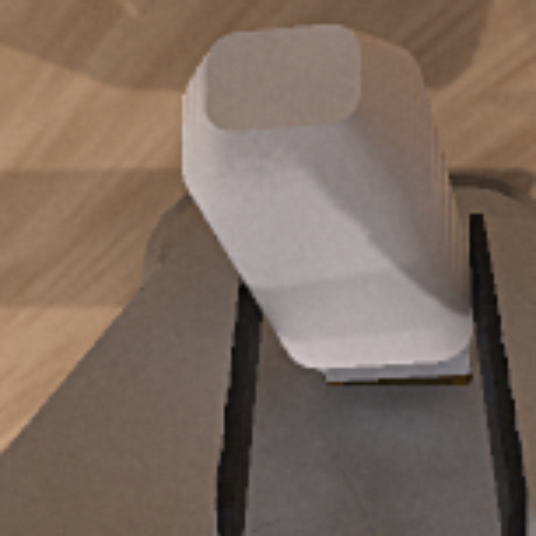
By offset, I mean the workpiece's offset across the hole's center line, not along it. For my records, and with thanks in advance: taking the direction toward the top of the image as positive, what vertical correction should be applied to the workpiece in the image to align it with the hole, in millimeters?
+1 mm

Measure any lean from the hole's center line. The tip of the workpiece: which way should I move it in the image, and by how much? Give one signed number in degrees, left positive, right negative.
8°

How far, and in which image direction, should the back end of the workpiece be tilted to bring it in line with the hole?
8° to the right

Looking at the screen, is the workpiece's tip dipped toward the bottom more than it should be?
Yes

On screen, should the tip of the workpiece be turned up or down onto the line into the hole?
up

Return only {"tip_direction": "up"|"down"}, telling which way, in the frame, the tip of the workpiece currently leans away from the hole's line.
{"tip_direction": "down"}
